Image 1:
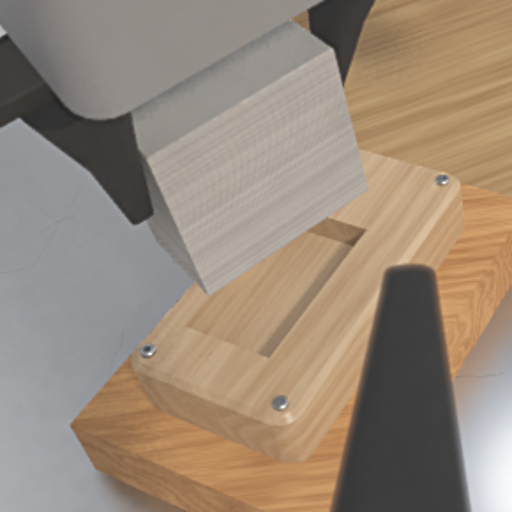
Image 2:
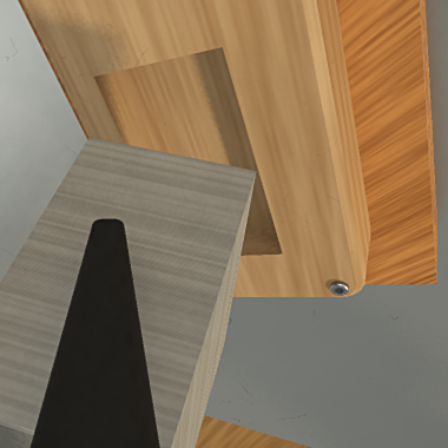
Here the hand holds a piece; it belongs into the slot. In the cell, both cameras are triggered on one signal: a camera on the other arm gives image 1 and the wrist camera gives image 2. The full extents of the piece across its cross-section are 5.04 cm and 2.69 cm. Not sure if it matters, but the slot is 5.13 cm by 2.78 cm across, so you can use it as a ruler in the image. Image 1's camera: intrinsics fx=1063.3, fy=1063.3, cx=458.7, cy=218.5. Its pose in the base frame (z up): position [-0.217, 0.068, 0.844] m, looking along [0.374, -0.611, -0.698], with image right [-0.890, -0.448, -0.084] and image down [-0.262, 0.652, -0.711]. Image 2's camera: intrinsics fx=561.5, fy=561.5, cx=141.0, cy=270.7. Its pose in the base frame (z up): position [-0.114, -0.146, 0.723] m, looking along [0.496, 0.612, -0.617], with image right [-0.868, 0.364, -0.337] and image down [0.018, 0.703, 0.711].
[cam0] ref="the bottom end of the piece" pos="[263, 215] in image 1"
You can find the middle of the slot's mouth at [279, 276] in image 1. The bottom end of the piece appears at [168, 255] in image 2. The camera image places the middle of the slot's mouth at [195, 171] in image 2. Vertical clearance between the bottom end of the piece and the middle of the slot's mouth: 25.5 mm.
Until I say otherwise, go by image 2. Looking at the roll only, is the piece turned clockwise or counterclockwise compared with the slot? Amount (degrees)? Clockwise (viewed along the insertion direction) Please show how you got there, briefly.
Across its leading end, its midline runs from [104, 240] to [235, 272]
Matched to the slot, that would run from [110, 257] to [233, 253]
So it's rolled about 23° clockwise
Final answer: 23 degrees clockwise

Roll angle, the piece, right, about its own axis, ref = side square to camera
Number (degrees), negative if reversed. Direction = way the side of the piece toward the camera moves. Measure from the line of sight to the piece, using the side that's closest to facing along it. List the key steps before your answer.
Across its leading end, its midline runs from [104, 240] to [235, 272]
Square to the camera, that would run from [104, 230] to [232, 281]
So it's rolled about 13° left
Final answer: -13

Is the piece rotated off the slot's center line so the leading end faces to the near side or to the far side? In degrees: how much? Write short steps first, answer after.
If it were straight, the piece would be seen about 49° from end-on
It's seen about 52° from end-on
Its back end leans 52 - 49 = 3° to the far side, so its leading end points to the near side
Final answer: 3 degrees to the near side

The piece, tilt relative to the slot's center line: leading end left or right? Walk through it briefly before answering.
Leading end at [168, 255]
10 mm back along its center line: [151, 296]
If it were straight, that would be at [150, 294]
The difference has a component of 1.7 px right
At about 5.57 px/mm, that's 1.7 / 5.57 = 0.3 mm
Its back end leans asin(0.3 / 10) = 2° that way, so its leading end points left
Final answer: left

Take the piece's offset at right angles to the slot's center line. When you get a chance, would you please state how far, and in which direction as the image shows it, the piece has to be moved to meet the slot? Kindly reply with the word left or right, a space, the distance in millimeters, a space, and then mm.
left 2.0 mm
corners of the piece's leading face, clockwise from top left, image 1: [158, 241], [310, 145], [366, 190], [210, 295]
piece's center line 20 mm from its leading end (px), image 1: [243, 161]
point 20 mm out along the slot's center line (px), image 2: [166, 233]
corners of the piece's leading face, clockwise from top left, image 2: [92, 138], [253, 170], [222, 341], [111, 311]
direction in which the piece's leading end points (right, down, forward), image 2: [0.32, -0.75, 0.58]
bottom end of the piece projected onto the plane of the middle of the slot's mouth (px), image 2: [203, 174]
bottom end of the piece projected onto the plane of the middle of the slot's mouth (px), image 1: [282, 280]
